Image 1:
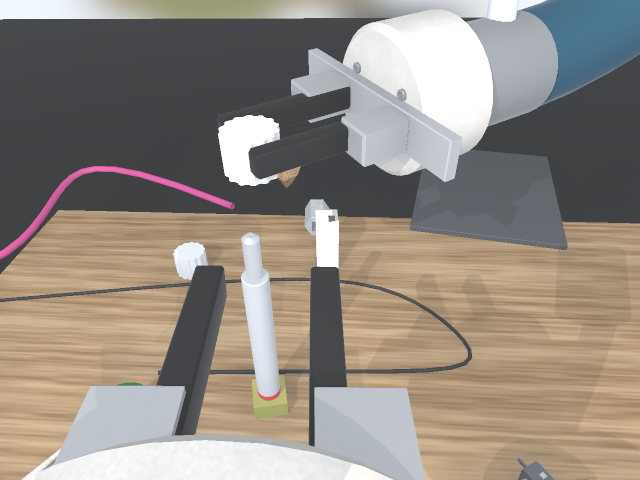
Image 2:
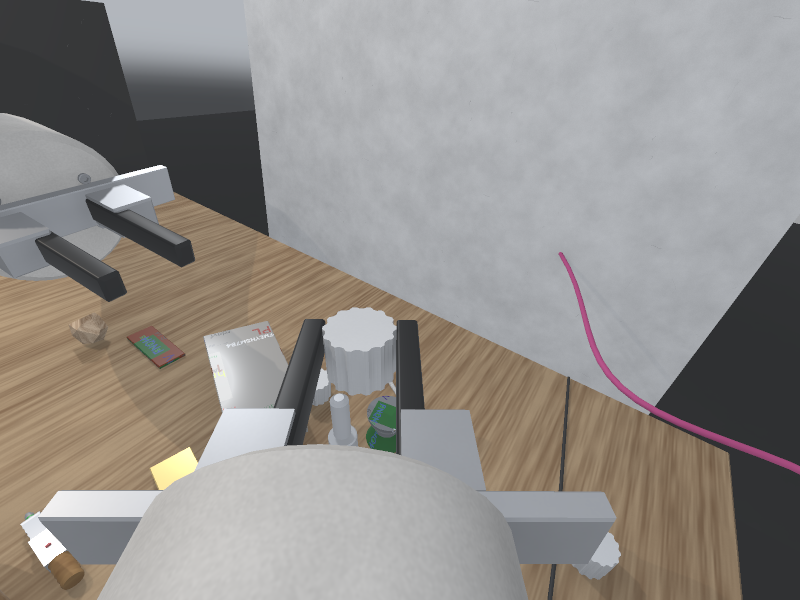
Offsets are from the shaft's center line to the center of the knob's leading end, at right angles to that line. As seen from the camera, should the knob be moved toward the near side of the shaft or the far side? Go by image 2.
far
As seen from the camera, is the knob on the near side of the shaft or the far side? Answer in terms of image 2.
near
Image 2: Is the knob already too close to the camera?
Yes
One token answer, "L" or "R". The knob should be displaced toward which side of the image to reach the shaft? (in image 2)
L
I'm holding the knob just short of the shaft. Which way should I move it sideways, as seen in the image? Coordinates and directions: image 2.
Left.
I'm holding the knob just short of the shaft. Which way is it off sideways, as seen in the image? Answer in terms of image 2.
Right.
